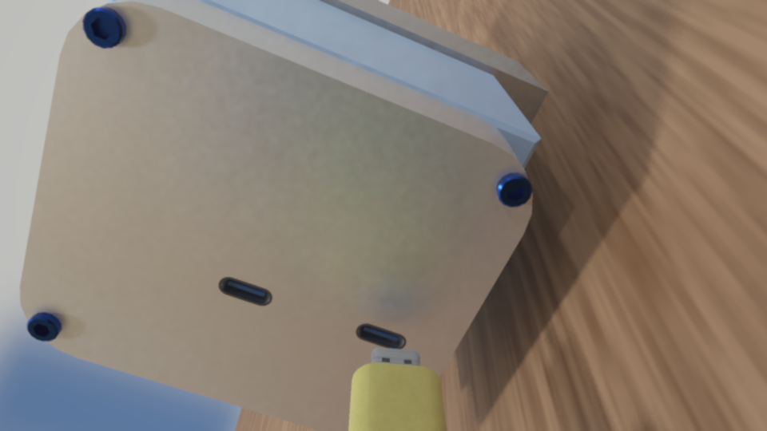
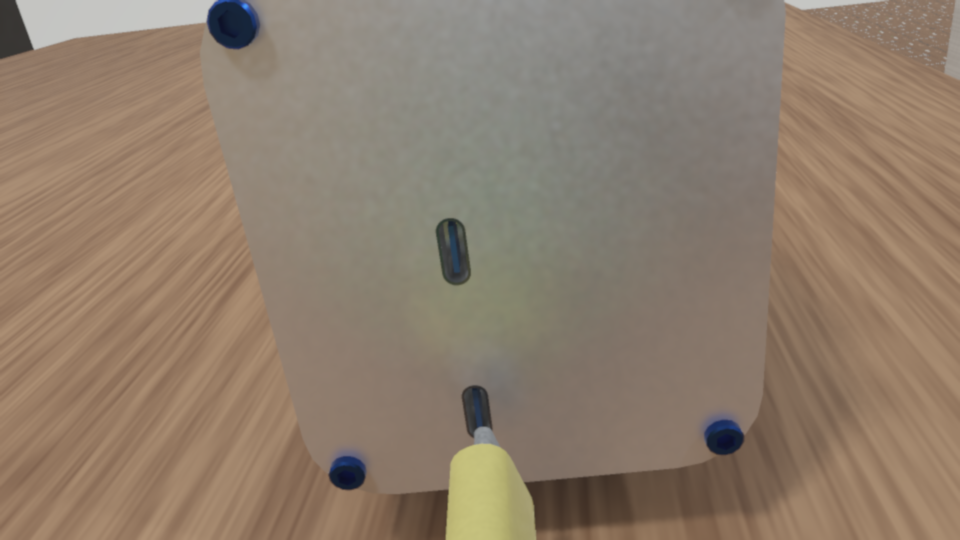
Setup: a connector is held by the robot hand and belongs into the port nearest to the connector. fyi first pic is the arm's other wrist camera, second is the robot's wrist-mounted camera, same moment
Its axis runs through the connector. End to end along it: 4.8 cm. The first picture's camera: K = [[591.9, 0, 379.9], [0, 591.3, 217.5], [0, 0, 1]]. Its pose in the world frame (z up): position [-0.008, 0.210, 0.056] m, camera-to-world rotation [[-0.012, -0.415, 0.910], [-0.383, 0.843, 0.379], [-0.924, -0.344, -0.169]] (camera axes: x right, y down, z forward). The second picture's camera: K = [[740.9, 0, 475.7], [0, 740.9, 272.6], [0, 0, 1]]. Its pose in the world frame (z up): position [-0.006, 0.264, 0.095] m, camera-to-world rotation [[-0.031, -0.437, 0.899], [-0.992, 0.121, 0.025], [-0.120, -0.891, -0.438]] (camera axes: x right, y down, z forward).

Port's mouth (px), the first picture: [381, 337]
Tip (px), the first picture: [395, 353]
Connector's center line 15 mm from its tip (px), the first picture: [397, 419]
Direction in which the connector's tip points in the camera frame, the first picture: [0.00, -0.45, 0.89]
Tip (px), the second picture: [491, 448]
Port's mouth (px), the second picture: [477, 412]
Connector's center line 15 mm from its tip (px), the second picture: [492, 530]
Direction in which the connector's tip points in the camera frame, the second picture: [0.01, -0.44, 0.90]
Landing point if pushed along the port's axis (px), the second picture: [491, 422]
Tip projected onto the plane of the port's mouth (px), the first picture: [394, 333]

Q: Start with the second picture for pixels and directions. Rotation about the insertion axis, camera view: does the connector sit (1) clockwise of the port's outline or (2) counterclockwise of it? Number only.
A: 2

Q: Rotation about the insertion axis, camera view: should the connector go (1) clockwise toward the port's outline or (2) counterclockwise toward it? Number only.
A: 1

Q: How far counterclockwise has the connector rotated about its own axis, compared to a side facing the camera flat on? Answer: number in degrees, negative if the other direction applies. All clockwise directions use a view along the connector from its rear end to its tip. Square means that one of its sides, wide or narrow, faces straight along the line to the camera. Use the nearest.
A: 22

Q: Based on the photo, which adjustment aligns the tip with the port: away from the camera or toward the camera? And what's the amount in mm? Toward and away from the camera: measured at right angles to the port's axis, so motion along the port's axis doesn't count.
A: Toward, 1.8 mm

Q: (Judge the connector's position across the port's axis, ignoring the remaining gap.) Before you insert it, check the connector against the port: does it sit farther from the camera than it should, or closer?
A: Farther
